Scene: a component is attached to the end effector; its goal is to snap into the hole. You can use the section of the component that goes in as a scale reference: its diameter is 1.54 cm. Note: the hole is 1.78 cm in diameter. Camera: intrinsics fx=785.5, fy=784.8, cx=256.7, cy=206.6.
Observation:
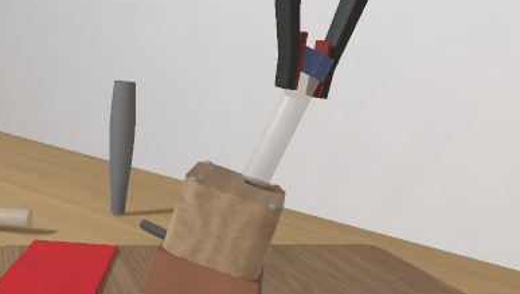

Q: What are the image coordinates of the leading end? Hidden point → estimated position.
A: x=253, y=182

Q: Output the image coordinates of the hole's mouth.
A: x=259, y=185

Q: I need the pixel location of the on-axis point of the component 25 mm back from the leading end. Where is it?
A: x=273, y=142

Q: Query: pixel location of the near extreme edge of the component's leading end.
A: x=253, y=183

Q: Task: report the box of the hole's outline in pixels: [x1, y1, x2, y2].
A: [244, 180, 274, 191]

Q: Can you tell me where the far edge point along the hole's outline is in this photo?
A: x=260, y=183

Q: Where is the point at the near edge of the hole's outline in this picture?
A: x=258, y=188

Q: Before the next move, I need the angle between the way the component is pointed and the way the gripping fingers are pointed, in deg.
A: 16 degrees

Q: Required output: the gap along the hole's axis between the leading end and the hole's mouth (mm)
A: 1.0 mm

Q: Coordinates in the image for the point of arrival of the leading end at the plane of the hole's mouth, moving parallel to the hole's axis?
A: x=253, y=183

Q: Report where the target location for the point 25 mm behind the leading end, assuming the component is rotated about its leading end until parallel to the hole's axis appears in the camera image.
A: x=268, y=140

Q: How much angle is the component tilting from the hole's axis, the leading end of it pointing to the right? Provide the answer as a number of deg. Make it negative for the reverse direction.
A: -7

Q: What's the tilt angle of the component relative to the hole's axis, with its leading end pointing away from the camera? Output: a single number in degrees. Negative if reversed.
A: -2
